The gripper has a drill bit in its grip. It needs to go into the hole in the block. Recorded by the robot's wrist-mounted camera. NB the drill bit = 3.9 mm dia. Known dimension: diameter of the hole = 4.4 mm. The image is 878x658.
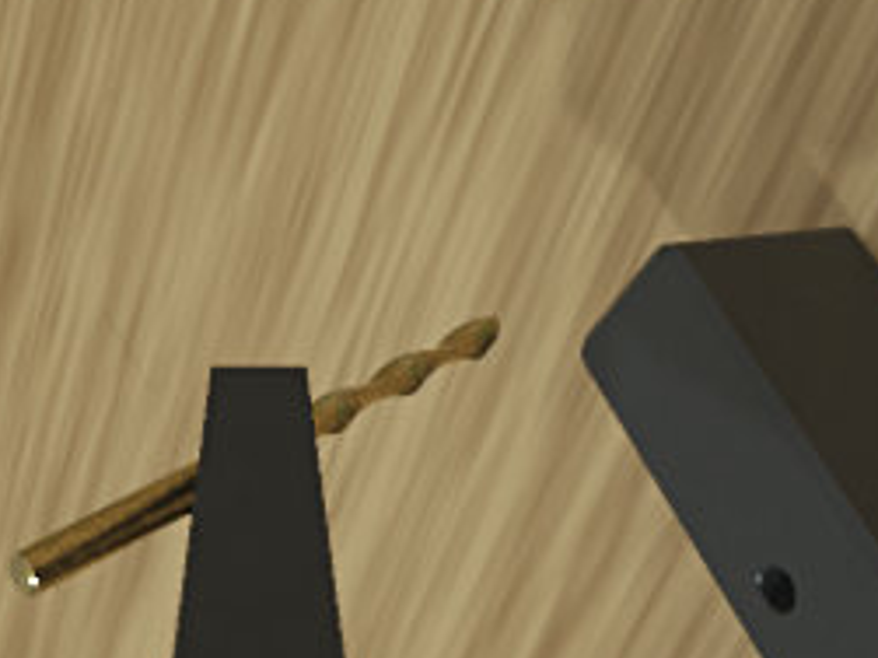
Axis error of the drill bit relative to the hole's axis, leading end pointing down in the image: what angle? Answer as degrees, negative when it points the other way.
-15.3
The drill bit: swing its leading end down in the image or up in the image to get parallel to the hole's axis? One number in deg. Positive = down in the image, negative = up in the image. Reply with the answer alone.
15.3
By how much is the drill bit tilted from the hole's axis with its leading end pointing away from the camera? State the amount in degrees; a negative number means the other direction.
3.6
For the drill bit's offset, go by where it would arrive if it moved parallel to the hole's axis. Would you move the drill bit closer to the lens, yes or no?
Yes
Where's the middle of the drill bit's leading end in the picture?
[491, 331]
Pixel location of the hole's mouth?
[775, 590]
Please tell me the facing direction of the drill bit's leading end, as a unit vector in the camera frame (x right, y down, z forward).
[0.74, -0.30, 0.61]
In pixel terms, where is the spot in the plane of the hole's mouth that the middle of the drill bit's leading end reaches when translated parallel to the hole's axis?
[646, 311]
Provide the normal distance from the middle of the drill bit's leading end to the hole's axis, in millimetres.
31 mm
